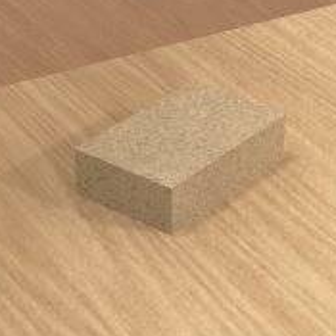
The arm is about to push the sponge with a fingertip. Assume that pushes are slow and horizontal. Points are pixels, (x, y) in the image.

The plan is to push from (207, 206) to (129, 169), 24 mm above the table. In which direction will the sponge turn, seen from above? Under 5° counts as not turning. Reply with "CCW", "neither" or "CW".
CW
